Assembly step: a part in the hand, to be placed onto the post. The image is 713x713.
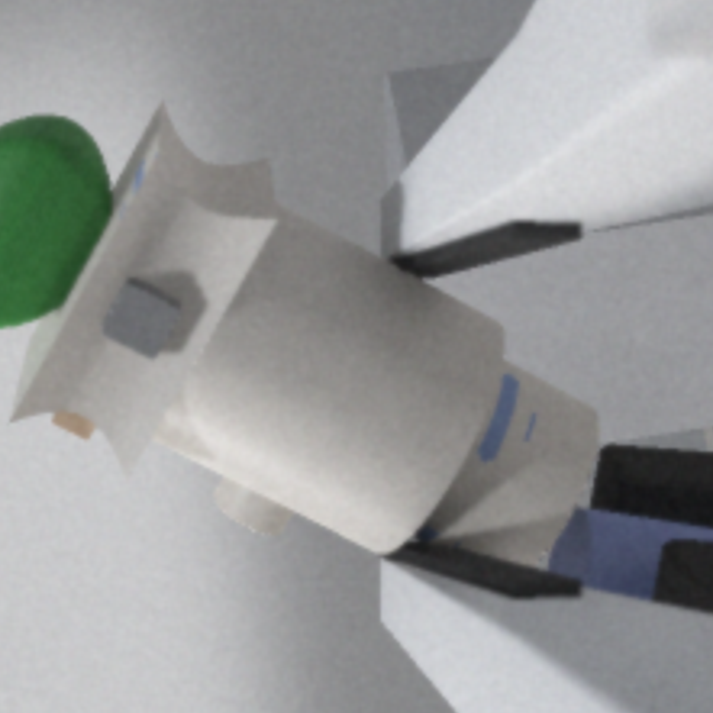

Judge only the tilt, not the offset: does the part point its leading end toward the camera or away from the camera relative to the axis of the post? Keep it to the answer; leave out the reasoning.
Away

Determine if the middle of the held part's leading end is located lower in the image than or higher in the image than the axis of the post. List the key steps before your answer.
Leading end at (547, 494), post at (567, 577)
Gap along the axis ≈ 2.4 mm
Pushed straight on, it lands at (575, 499)
Its miss has a component of 78.5 px up in the image
Scale that way ≈ 12.54 px/mm
Offset = 78.5 / 12.54 = 6.3 mm
=> Higher
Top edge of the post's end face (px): (578, 507)
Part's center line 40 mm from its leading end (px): (99, 260)
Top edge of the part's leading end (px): (588, 406)
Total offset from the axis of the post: 6.3 mm
